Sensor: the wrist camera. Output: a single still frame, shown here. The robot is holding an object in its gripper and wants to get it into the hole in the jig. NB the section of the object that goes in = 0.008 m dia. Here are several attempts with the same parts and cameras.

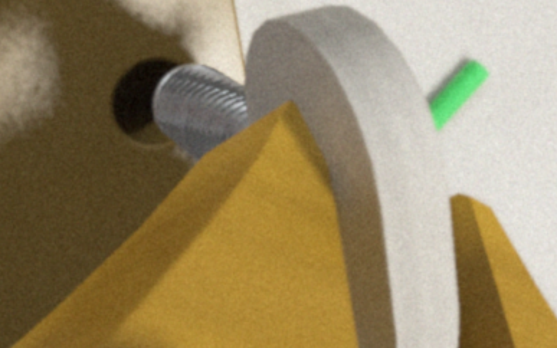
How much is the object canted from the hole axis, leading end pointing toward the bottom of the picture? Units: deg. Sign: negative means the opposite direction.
0
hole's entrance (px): x=157, y=103

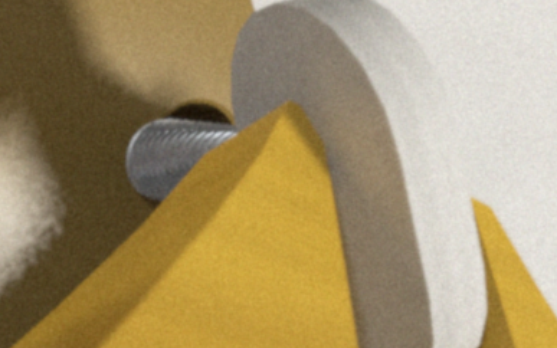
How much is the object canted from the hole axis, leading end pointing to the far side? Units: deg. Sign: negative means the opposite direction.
0
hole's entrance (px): x=199, y=146

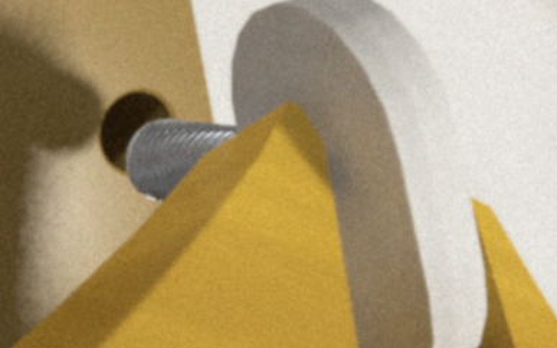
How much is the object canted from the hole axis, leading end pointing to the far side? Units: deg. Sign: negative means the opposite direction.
+10
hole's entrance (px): x=139, y=132
